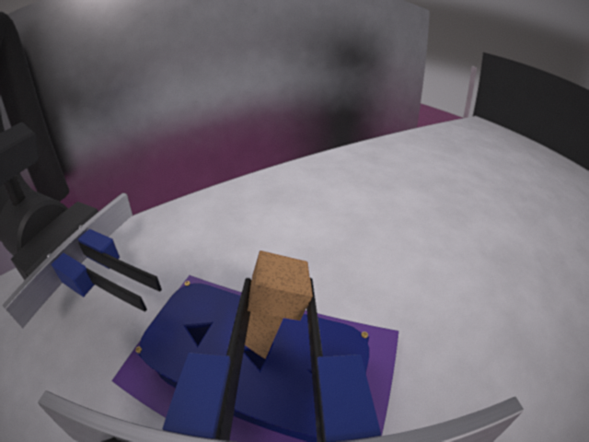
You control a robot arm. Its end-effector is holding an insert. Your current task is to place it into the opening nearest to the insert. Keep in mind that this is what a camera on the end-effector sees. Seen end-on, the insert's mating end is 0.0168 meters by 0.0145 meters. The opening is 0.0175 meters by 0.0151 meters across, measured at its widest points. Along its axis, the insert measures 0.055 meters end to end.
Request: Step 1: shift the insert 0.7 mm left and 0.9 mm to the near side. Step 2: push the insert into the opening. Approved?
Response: No. Tilt the insert's tail end 20° left and 3° to the near side, pivoting on its lower end. Twist it 20° clockwise, as seen from its tail end. Then make that move, and guide it straight in.
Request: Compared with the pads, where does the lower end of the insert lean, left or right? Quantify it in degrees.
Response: 18° left
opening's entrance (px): (257, 354)
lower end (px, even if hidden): (256, 345)
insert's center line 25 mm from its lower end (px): (267, 316)
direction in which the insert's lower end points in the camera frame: [-0.30, 0.85, 0.44]
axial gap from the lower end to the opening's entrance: 9.3 mm
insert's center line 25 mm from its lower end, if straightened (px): (249, 321)
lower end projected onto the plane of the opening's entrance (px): (258, 352)
